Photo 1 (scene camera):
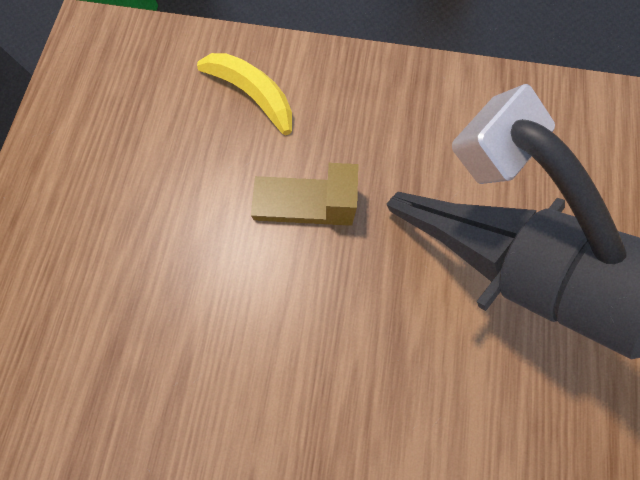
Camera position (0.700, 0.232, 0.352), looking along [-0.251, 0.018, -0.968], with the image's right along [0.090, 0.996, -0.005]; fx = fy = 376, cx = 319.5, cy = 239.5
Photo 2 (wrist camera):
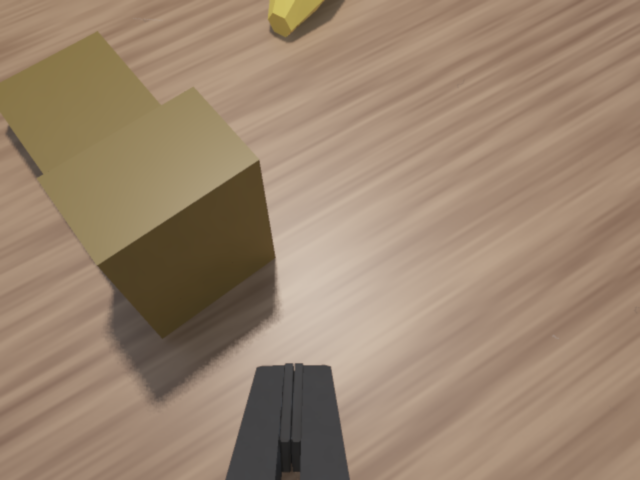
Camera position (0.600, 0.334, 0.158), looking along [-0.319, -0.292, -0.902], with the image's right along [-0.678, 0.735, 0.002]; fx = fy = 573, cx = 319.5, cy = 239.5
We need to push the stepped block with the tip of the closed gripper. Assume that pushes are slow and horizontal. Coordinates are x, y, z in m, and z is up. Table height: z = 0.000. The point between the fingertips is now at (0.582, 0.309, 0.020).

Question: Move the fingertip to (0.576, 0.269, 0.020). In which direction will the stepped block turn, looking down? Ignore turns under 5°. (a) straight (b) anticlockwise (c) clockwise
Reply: a

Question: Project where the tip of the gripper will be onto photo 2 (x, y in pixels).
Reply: (200, 256)

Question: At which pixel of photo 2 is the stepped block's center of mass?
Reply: (141, 184)

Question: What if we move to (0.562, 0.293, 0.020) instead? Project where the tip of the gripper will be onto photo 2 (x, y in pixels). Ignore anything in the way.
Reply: (302, 277)
